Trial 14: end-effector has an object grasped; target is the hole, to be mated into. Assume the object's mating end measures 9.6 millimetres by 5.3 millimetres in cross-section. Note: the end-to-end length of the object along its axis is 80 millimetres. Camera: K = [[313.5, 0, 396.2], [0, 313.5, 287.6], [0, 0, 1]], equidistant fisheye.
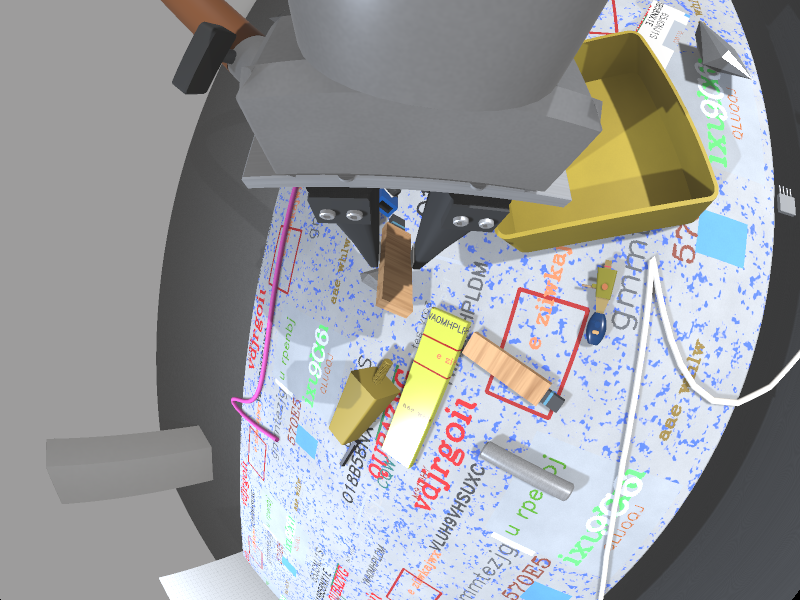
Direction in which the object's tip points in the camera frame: [0.02, -0.72, 0.70]
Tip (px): [396, 219]
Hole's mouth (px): [385, 206]
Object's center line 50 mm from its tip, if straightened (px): [396, 266]
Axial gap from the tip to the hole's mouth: 7.1 mm
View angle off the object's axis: 33°
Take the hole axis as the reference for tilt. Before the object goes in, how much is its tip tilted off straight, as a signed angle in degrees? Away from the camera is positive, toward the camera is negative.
-2°
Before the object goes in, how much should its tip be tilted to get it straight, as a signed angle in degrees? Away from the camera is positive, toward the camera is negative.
+2°
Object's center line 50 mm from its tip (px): [395, 268]
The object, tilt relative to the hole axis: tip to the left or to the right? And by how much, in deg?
Right, 1°
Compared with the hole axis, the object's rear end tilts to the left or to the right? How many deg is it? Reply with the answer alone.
Left, 1°
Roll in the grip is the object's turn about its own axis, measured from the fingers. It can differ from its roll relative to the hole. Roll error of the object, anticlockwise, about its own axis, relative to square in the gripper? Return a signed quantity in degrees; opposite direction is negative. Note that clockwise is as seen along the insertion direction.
-29
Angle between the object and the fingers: 57°
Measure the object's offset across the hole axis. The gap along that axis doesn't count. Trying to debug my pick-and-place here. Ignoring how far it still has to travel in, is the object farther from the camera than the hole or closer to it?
Farther
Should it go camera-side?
Yes.
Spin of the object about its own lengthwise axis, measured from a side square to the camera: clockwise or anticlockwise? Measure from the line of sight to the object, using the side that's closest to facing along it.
Clockwise
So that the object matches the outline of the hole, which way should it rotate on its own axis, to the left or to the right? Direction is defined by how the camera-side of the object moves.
Right
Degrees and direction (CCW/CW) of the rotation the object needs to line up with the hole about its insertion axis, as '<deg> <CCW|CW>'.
10 CW
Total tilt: 2°
